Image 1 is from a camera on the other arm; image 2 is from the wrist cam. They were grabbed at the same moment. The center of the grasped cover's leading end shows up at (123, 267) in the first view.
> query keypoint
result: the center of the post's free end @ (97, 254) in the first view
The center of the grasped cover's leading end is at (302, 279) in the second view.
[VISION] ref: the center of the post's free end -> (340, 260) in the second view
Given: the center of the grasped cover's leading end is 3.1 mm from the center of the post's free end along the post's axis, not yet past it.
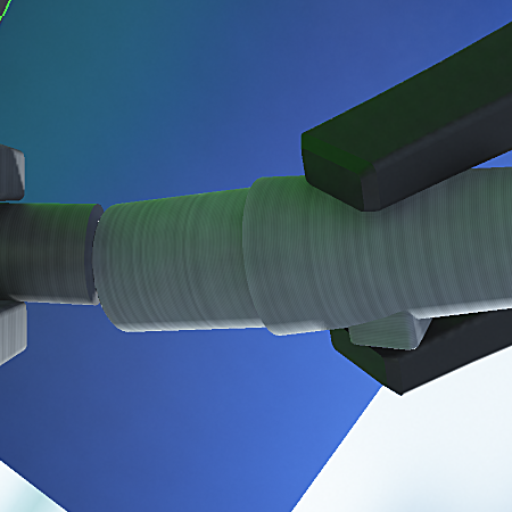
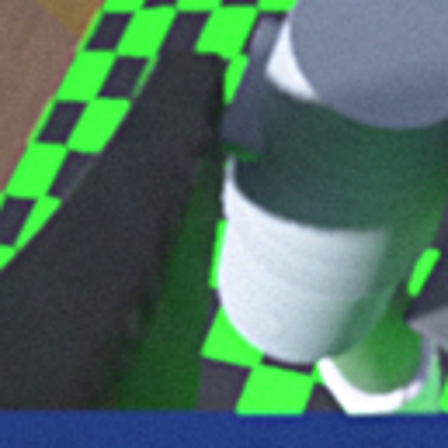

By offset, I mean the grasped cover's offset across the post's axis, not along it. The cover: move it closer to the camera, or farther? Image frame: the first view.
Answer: Closer

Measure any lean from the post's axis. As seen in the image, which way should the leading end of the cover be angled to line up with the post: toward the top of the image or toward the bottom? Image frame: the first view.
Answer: top

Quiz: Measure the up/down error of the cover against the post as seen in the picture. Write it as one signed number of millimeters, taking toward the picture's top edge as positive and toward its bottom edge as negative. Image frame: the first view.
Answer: -2.0 mm

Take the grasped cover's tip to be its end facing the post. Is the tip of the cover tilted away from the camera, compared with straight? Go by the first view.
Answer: Yes

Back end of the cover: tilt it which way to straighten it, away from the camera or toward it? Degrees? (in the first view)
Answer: Away from the camera, 15.8°

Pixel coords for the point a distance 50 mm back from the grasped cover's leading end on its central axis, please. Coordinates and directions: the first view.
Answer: (464, 240)

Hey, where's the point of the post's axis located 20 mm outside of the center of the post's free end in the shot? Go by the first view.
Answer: (227, 258)

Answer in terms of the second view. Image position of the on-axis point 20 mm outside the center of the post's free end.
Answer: (324, 221)

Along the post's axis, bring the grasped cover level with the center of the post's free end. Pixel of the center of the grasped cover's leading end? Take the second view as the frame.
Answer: (305, 284)

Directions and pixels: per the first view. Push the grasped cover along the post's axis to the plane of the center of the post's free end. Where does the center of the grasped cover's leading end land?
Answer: (104, 266)

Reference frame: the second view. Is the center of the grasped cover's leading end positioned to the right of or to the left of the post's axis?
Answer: Left

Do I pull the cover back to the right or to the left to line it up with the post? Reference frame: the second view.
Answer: right
